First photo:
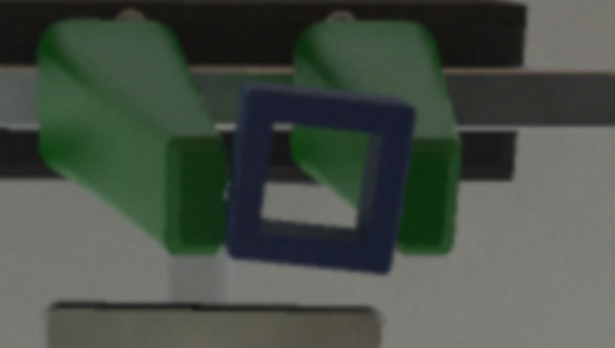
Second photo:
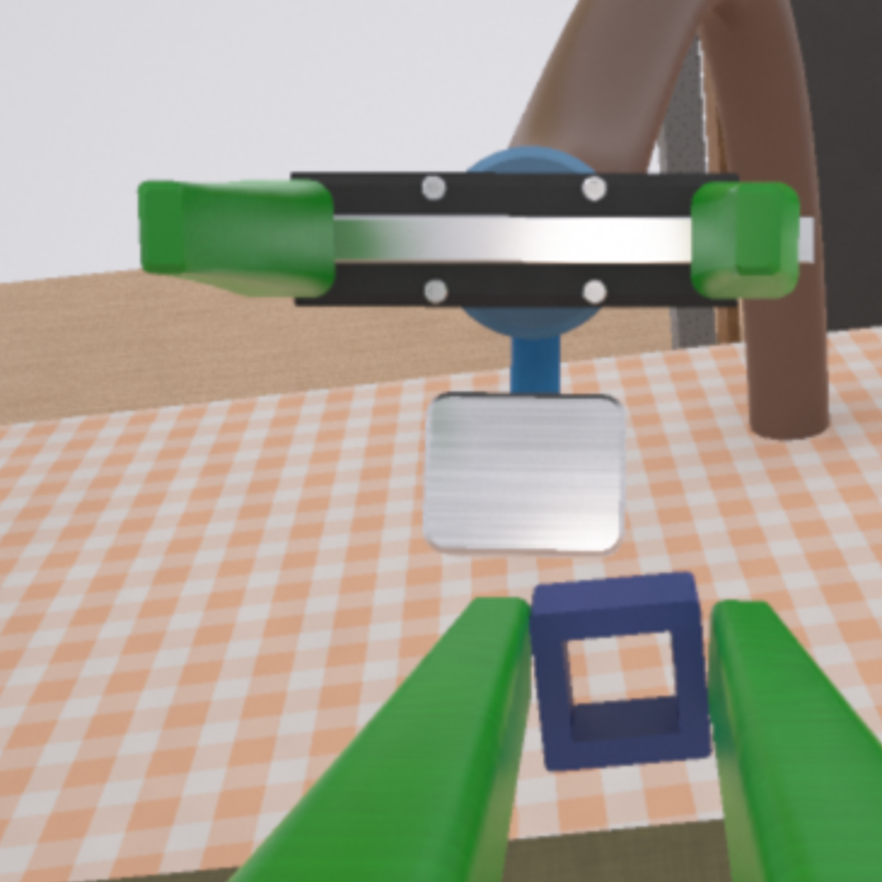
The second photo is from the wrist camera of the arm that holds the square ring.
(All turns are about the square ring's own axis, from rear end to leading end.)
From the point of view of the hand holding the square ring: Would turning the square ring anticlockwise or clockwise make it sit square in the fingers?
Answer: Clockwise

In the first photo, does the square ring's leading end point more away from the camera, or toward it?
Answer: Toward
